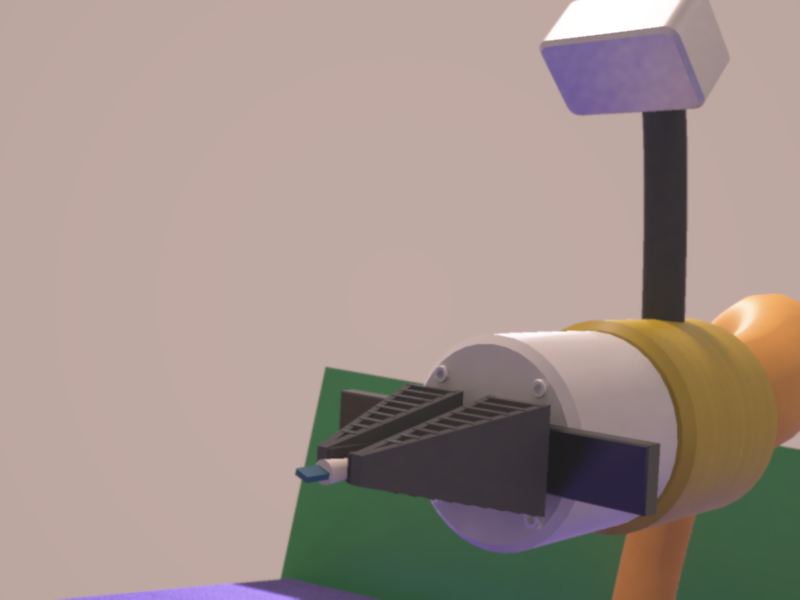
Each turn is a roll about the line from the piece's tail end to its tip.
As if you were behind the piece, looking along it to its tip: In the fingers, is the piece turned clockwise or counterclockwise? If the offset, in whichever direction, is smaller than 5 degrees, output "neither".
counterclockwise
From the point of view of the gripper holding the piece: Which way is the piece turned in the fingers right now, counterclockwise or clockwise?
counterclockwise
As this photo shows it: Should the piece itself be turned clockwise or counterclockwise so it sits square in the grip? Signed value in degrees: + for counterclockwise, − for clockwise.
18.2
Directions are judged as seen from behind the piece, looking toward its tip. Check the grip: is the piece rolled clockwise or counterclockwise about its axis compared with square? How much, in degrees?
counterclockwise, 18.2 degrees
